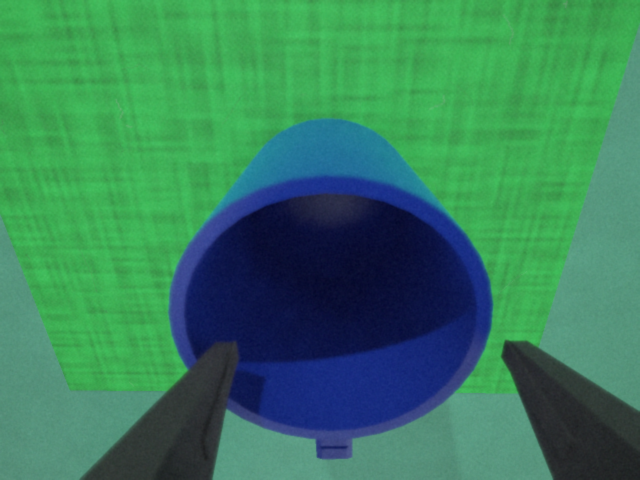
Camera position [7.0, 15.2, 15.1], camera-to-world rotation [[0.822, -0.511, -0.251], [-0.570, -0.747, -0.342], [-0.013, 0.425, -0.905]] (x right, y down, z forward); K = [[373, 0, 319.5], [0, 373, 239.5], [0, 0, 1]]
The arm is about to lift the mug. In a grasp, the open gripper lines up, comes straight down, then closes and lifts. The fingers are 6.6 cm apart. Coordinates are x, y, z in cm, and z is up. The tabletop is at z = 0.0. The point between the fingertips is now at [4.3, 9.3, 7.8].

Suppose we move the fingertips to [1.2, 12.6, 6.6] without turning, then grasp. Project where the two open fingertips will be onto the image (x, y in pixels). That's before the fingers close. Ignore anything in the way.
[81, 289] and [325, 287]

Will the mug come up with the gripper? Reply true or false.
true
